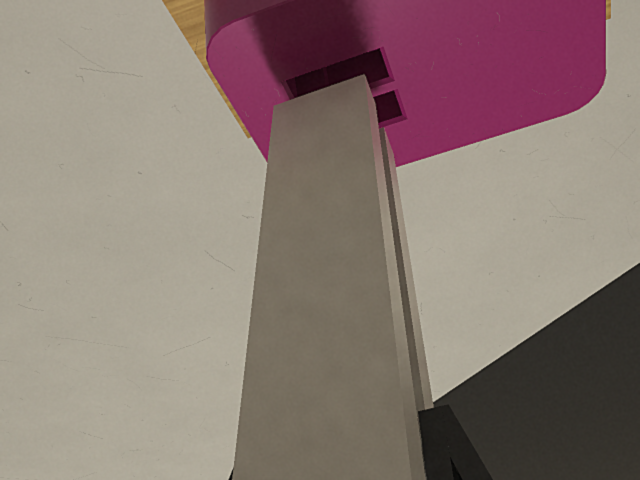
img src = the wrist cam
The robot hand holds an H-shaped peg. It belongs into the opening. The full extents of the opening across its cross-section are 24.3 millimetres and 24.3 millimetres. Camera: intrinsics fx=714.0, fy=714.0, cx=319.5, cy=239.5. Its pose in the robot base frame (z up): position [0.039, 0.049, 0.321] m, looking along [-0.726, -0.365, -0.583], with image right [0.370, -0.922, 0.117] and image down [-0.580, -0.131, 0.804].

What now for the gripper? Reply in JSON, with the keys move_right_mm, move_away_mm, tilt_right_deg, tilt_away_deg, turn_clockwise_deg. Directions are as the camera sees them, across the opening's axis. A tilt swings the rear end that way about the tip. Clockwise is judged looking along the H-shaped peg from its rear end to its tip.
{"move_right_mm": 4.2, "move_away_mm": 3.7, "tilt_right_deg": 4, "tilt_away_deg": 17, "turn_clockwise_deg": 1}
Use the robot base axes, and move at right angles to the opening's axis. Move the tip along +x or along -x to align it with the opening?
-x
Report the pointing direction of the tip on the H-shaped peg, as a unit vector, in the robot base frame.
[-0.22, -0.21, -0.95]
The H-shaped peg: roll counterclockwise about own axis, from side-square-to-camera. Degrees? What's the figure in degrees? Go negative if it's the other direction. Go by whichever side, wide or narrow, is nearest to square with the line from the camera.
18.2
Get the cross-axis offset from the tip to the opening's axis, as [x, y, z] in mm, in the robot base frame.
[-1.0, -5.5, 0.0]
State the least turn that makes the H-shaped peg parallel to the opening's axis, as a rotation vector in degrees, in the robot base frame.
[12, -13, 0]
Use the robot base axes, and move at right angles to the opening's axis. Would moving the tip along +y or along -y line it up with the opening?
-y
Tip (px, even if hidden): (334, 128)
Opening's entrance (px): (346, 101)
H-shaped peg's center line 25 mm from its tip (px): (336, 184)
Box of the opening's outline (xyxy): [286, 54, 403, 142]
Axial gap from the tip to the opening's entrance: 12.0 mm
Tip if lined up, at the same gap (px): (353, 134)
